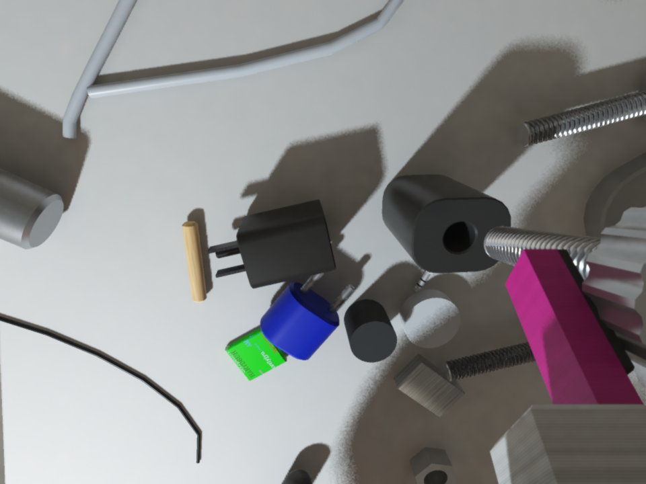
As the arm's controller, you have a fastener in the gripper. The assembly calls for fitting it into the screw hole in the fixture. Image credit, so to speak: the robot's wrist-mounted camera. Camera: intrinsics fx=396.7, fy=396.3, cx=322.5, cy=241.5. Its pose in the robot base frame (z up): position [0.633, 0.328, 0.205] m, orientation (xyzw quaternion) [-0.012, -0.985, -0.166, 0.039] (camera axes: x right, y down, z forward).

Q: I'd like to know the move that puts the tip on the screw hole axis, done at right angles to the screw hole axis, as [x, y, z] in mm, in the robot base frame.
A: [1.9, 7.0, 0.0]

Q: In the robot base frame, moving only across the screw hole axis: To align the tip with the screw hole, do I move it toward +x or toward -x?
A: +x

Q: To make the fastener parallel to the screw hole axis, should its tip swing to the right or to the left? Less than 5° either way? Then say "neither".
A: Left

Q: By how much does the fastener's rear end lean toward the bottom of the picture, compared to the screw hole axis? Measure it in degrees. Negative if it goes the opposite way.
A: -13.9

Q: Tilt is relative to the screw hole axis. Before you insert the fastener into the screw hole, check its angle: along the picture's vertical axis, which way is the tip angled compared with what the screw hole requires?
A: Down

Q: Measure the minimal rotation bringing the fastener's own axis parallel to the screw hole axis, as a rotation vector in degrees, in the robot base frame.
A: [-14, -7, 0]

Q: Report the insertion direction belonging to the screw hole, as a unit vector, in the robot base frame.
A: [0.00, 0.00, -1.00]

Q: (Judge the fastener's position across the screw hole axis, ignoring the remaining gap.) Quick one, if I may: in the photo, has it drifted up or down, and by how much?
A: Up, 7.0 mm

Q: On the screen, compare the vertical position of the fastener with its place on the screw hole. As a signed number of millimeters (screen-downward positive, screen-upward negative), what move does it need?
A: +7.0 mm
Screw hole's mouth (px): (460, 237)
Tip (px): (500, 243)
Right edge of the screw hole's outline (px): (475, 237)
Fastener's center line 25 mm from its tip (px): (536, 251)
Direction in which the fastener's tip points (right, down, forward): [0.04, -0.09, 1.00]
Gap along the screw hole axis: 27.3 mm
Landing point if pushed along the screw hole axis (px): (466, 221)
